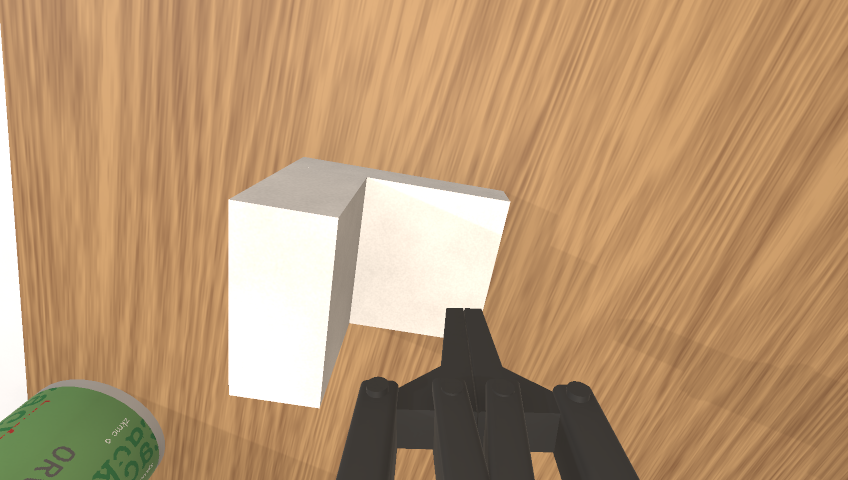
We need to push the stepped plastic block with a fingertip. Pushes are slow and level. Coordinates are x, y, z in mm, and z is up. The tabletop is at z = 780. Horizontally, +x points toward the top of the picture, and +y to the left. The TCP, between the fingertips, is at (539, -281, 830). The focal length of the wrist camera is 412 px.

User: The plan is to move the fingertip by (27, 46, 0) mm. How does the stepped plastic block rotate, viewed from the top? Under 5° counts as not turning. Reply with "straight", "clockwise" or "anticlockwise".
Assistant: anticlockwise
